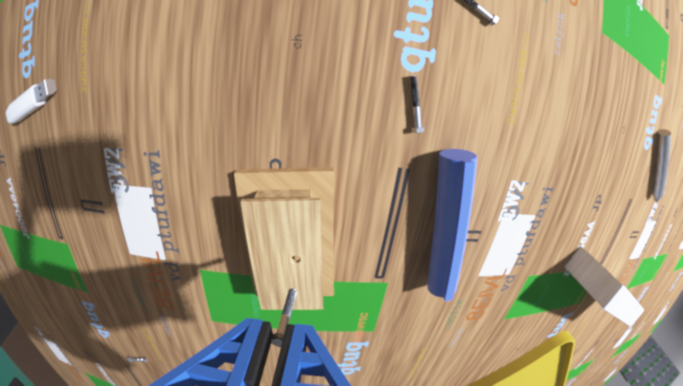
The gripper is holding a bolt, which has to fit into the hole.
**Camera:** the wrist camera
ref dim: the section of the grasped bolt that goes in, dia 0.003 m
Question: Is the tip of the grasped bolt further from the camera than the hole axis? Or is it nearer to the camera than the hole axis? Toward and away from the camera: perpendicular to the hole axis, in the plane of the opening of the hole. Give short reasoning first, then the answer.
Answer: Tip at (292, 291), hole at (295, 259)
Gap along the axis ≈ 19.4 mm
Pushed straight in, it lands at (295, 257)
Its miss has a component of 2.2 px nearer to the camera
Scale that way ≈ 1.96 px/mm
Offset = 2.2 / 1.96 = 1.1 mm
Answer: nearer
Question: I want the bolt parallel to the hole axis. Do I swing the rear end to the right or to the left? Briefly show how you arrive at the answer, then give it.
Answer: Tip at (292, 291)
20 mm back along its center line: (280, 336)
If it were straight, that would be at (289, 336)
The difference has a component of 8.9 px to the left
At about 3.4 px/mm, that's 8.9 / 3.4 = 2.6 mm
Its rear end leans asin(2.6 / 20) = 7° that way, so its tip points to the right
Answer: right
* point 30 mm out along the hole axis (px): (291, 315)
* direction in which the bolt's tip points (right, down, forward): [0.06, -0.41, 0.91]
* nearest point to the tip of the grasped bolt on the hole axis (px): (292, 293)
